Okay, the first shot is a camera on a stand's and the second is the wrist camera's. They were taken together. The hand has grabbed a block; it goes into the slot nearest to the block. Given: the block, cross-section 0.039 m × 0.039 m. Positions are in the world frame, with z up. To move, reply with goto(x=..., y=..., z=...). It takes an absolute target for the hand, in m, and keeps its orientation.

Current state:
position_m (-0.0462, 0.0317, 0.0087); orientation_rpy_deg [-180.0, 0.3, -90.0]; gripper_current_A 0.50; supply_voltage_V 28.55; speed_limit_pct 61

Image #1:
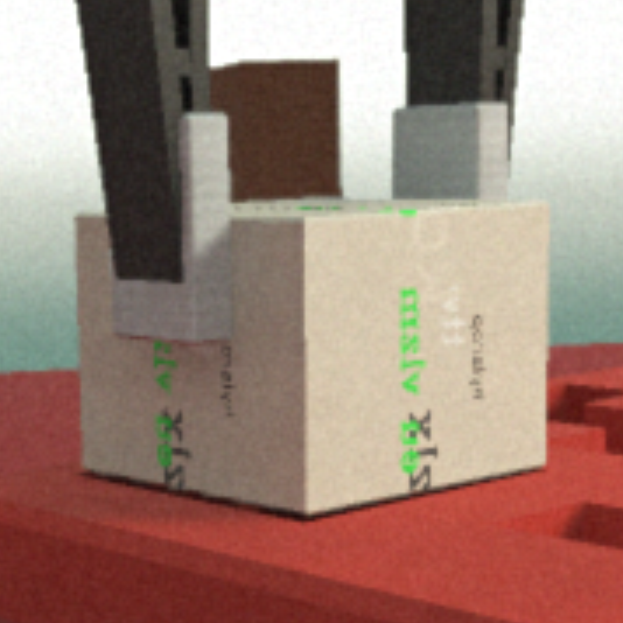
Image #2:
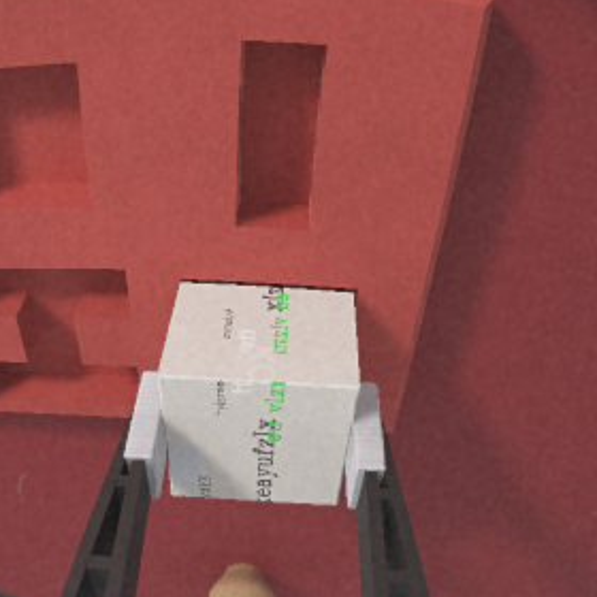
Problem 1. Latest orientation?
[-180.0, 0.3, -90.0]
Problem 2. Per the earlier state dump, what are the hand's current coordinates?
(-0.0462, 0.0317, 0.0087)
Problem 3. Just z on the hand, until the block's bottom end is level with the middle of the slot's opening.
goto(x=-0.0462, y=0.0317, z=0.0084)
